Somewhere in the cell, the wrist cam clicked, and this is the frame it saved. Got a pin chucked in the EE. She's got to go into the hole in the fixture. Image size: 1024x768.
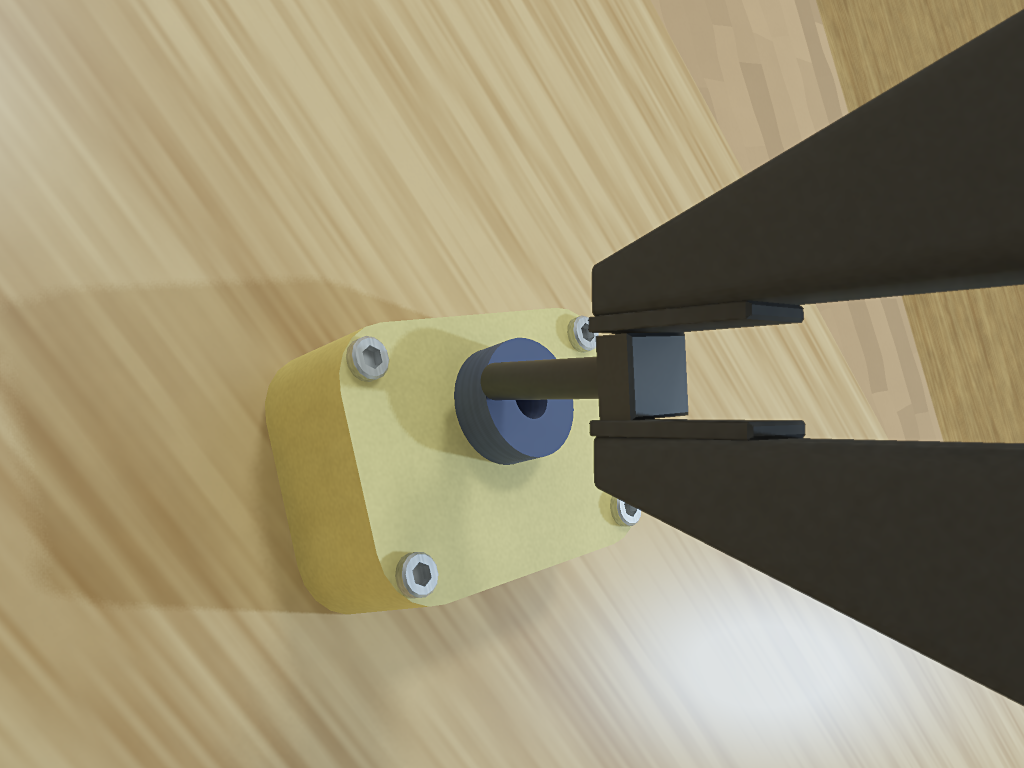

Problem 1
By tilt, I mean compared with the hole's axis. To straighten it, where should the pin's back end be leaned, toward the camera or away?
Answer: It should be leaned away from the camera.

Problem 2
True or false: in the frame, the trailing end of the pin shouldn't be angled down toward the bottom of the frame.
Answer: True

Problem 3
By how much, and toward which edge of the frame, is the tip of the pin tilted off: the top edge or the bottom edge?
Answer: 10° toward the top edge

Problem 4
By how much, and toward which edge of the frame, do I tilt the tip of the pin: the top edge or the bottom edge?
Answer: 10° toward the bottom edge

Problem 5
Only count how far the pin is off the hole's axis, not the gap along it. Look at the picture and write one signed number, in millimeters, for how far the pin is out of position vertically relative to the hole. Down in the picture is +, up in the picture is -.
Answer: -4 mm

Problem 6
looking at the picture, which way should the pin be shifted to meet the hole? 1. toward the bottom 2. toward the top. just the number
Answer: 1

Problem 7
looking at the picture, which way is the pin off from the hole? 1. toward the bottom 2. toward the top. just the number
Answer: 2

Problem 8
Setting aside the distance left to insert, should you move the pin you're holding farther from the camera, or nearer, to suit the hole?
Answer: Farther
